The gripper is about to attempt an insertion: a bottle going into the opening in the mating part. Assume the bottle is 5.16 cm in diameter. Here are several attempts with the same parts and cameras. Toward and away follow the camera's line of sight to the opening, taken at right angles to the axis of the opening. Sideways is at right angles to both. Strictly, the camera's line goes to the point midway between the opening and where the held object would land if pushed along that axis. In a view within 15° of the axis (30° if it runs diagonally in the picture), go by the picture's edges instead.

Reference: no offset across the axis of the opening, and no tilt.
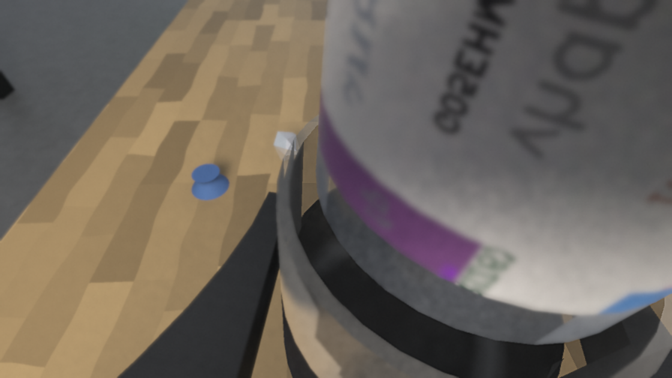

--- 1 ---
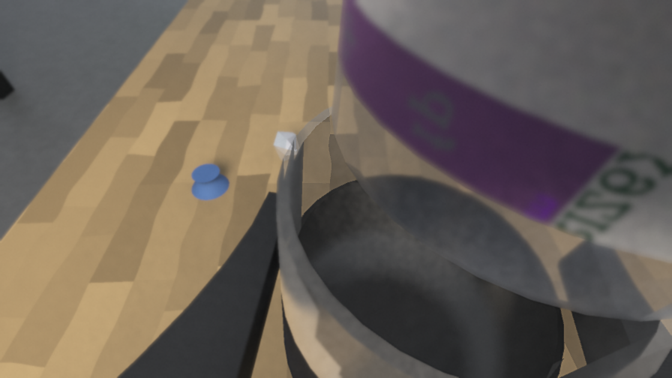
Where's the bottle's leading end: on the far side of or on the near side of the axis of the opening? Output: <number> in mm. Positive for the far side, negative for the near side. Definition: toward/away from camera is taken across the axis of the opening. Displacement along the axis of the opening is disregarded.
-1
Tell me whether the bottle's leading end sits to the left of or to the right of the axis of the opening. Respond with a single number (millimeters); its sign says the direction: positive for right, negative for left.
2
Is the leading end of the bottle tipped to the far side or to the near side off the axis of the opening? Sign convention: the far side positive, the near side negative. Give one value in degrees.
0

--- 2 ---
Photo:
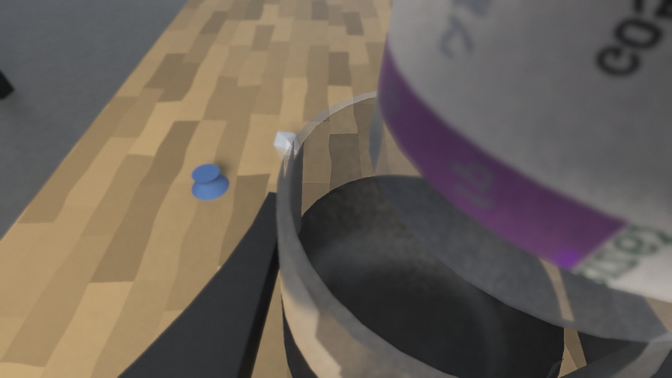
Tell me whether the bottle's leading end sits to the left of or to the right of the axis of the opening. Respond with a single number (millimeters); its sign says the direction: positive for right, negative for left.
7
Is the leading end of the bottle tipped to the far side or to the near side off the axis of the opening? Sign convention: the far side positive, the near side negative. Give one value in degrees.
1

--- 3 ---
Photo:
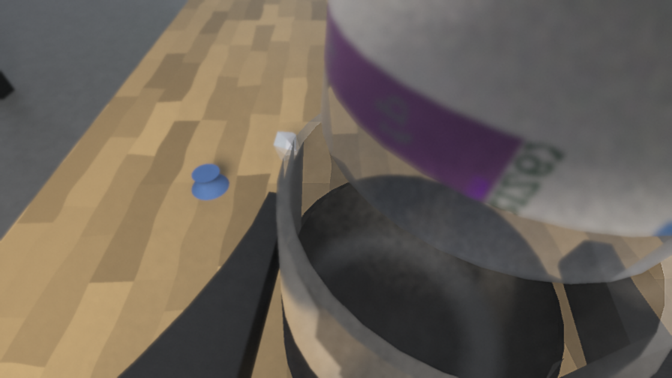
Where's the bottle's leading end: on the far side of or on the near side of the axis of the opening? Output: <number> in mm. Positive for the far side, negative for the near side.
3
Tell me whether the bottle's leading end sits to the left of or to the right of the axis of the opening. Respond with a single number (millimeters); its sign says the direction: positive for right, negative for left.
-1
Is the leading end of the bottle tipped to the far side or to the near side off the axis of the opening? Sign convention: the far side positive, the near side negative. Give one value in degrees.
0

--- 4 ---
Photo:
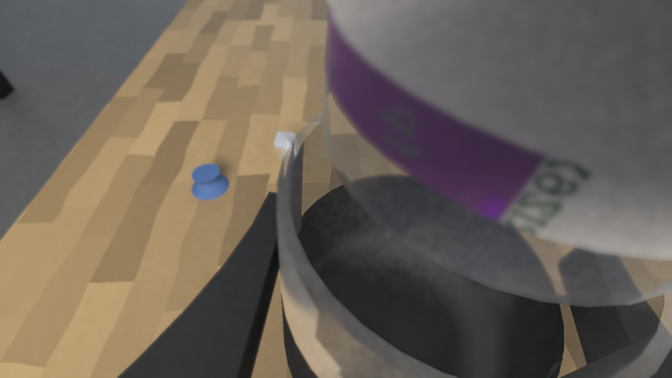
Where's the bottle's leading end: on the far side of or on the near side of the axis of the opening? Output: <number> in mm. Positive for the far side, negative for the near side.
0
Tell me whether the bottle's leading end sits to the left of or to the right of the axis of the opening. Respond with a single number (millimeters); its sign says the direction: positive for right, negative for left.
0
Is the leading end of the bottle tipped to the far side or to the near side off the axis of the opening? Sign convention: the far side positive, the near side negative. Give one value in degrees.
0

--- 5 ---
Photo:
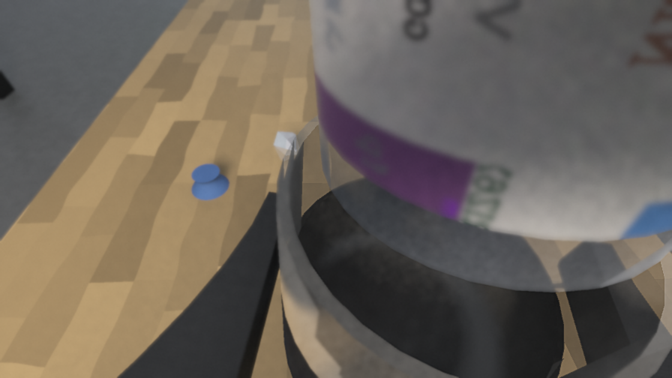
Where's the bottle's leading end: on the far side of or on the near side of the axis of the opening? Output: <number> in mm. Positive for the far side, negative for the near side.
3
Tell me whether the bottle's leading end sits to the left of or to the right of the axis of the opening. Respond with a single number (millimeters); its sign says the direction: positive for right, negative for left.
-1
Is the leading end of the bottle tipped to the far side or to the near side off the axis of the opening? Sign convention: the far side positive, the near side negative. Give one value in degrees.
-1

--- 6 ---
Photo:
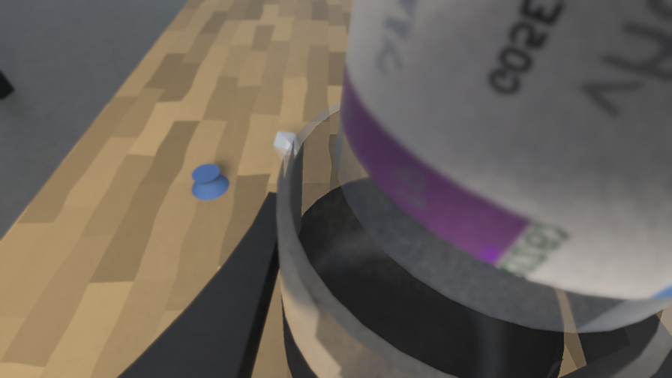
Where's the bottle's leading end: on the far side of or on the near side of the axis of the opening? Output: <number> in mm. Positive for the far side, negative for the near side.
2
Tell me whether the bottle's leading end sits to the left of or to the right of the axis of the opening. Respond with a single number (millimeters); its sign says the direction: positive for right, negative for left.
2
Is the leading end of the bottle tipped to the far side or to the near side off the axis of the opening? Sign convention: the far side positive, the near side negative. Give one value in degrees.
0

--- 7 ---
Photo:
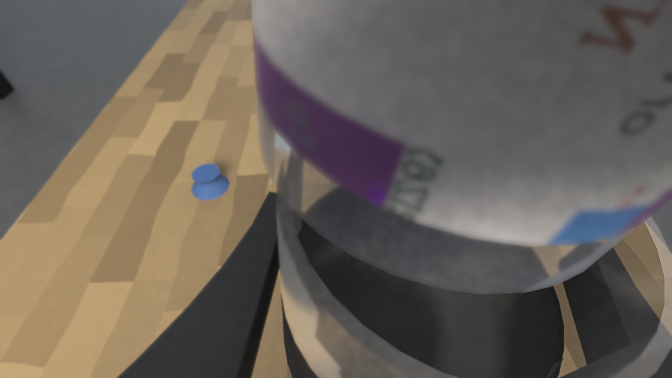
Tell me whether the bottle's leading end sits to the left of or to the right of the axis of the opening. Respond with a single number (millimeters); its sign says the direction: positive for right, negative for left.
-9
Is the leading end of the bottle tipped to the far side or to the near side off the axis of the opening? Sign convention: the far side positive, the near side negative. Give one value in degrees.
-3
